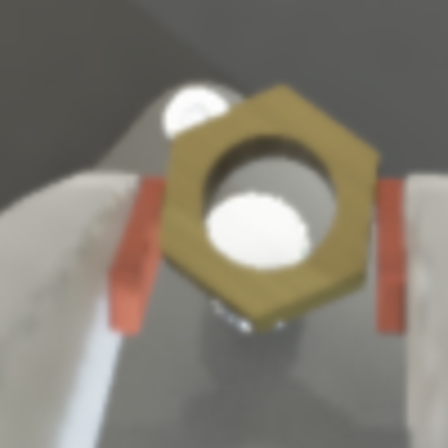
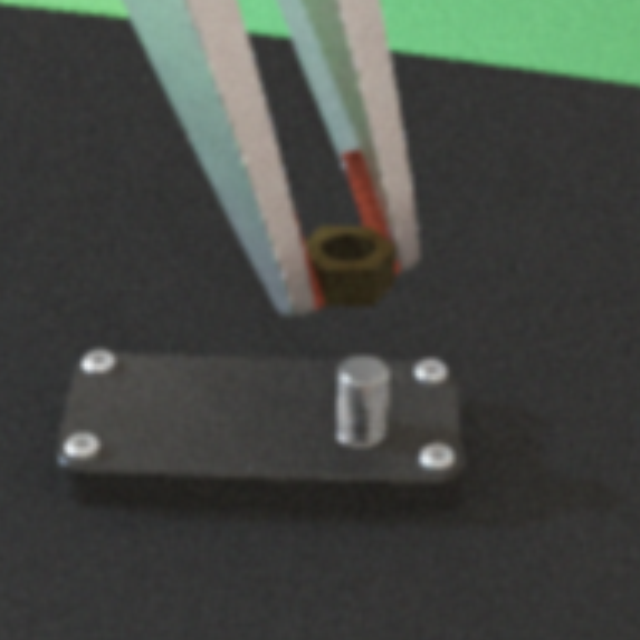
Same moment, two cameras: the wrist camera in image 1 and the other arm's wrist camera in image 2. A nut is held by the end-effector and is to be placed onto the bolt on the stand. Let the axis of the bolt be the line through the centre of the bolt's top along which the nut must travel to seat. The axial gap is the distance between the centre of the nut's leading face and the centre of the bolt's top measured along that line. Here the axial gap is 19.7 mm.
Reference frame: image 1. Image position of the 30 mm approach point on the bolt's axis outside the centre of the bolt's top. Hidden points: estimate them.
(232, 150)

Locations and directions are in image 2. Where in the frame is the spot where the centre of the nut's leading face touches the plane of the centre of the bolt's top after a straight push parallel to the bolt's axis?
(343, 367)

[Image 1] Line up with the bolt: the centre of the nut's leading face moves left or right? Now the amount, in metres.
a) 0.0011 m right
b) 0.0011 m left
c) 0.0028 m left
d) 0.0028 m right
c

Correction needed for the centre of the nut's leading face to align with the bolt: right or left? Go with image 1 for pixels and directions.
Left

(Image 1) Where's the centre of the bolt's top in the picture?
(251, 244)

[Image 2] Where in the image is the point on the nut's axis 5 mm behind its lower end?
(347, 263)

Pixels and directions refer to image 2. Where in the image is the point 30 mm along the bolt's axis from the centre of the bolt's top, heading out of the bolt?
(370, 242)

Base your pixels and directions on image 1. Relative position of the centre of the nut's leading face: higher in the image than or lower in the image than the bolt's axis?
Lower

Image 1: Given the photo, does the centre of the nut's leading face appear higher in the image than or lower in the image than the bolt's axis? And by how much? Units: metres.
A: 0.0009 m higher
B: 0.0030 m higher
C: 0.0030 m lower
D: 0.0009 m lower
C

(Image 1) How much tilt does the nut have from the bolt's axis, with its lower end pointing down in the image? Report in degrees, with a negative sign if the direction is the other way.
-3

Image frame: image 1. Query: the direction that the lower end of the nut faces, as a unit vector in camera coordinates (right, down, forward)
[0.01, 0.22, 0.98]

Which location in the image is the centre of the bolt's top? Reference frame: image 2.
(364, 369)

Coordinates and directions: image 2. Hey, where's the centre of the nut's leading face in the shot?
(347, 285)

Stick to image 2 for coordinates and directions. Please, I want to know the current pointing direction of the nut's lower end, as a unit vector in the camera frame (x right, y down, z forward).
[0.06, 0.87, 0.50]

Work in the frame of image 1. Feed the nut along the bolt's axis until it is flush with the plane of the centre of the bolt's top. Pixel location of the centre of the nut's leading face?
(282, 276)

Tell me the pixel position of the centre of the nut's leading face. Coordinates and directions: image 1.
(273, 221)

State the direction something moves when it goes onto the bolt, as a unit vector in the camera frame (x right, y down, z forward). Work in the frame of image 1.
[0.00, 0.27, 0.96]

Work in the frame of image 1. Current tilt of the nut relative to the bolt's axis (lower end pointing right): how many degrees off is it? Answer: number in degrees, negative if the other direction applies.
0

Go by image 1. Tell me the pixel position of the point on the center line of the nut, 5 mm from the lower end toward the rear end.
(270, 209)
